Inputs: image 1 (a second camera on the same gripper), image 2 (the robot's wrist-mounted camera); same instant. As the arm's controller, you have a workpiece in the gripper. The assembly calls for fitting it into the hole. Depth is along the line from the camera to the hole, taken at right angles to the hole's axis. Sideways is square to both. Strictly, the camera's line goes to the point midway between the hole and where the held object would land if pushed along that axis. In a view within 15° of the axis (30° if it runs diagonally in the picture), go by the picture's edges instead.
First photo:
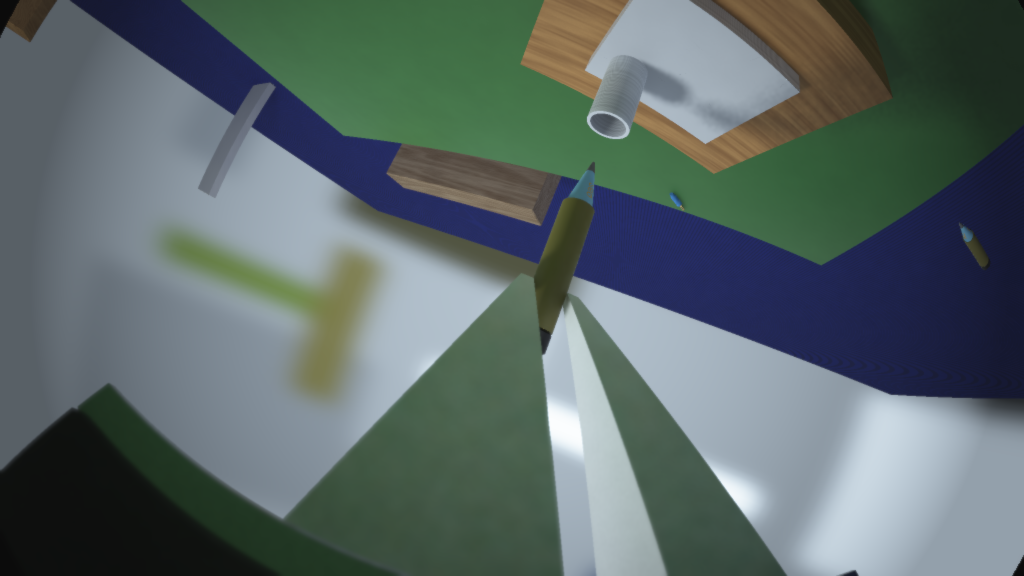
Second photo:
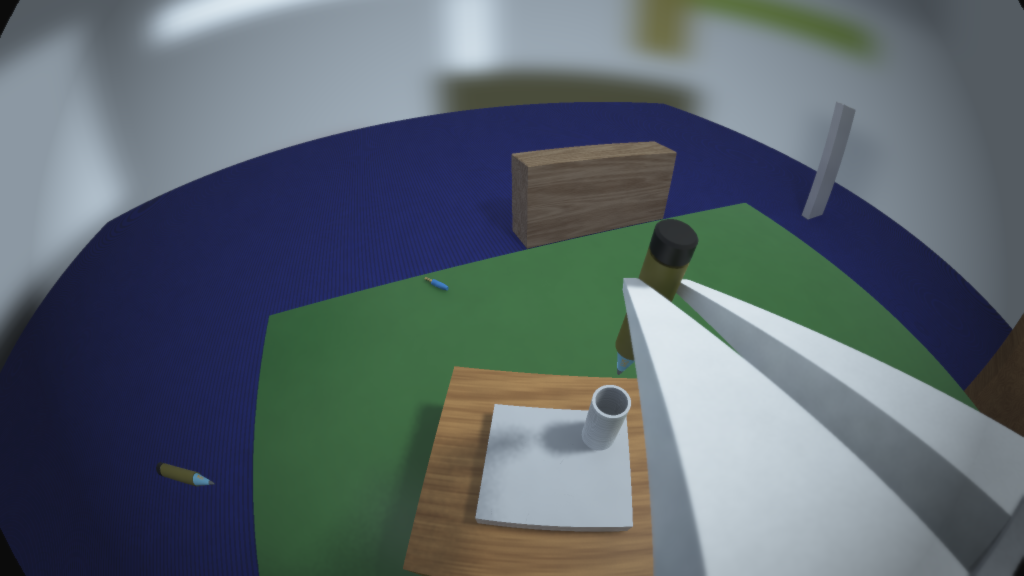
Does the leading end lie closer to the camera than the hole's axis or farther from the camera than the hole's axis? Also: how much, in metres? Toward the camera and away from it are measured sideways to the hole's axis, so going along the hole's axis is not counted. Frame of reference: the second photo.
0.0025 m farther
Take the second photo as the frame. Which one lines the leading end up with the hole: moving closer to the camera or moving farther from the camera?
Closer
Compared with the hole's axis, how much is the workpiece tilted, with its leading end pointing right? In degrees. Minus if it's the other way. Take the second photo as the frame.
-4
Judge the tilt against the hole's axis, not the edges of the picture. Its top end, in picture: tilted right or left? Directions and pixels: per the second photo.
right
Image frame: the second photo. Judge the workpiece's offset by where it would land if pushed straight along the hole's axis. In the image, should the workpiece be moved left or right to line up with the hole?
Right
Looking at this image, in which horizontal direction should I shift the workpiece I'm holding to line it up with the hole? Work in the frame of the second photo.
To the right.
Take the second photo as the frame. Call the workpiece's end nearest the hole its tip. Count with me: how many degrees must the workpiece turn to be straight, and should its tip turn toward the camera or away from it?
8 degrees, toward the camera.
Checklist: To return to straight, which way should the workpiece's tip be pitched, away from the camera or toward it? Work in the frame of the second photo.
The tip should be pitched 8° toward the camera.
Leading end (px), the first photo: [593, 162]
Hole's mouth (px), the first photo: [607, 125]
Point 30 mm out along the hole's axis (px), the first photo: [588, 176]
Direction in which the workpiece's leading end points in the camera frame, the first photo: [0.35, -0.90, 0.25]
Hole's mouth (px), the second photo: [611, 401]
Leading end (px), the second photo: [618, 373]
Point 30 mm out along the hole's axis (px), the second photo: [624, 366]
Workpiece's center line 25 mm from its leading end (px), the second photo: [631, 346]
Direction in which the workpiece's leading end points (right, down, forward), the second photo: [0.00, 0.67, 0.74]
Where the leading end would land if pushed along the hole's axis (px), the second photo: [610, 396]
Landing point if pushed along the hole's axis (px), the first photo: [606, 128]
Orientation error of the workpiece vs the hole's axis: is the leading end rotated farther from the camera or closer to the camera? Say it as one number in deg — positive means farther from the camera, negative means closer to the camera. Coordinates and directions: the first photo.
+8
